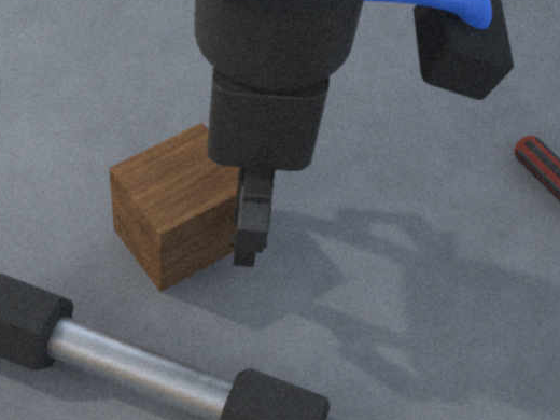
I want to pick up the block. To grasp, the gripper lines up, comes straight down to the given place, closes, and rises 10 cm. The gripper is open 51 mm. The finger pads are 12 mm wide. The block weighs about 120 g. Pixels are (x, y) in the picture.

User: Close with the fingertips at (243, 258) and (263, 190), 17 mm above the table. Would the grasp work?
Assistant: No
